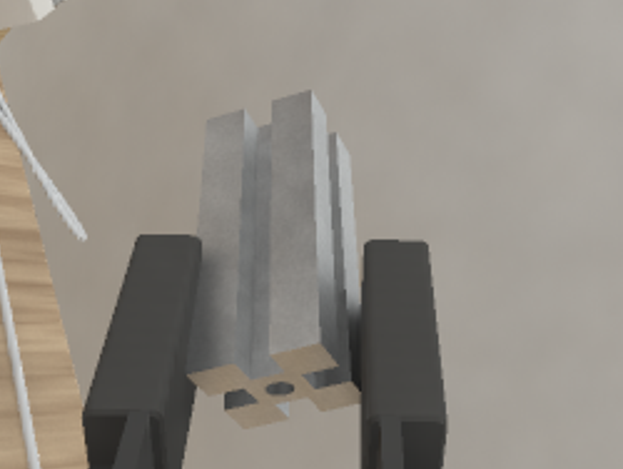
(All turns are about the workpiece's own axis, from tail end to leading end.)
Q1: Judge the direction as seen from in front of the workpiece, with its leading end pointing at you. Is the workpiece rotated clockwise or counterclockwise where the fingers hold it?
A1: clockwise
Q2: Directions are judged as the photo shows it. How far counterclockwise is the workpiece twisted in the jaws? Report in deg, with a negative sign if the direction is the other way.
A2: 21
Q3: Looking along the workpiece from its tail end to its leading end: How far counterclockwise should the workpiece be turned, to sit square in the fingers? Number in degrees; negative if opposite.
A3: -21
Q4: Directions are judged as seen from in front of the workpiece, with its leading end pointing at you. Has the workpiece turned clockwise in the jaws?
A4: yes
